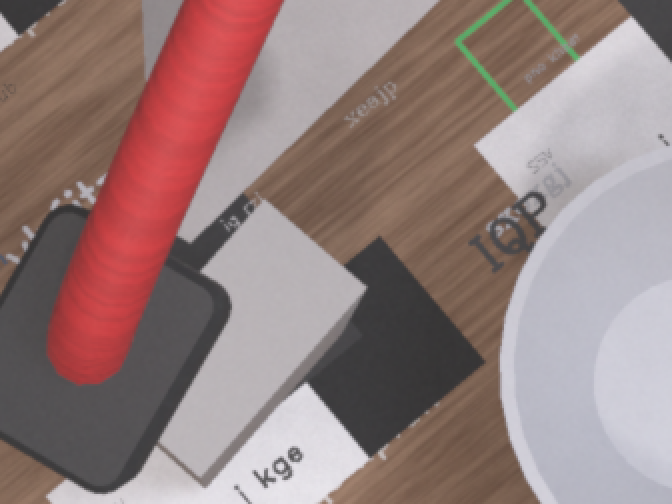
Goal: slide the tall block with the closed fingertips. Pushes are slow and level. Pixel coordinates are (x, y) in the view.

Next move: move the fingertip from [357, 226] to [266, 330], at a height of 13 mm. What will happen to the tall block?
It slides along with almost no turn.
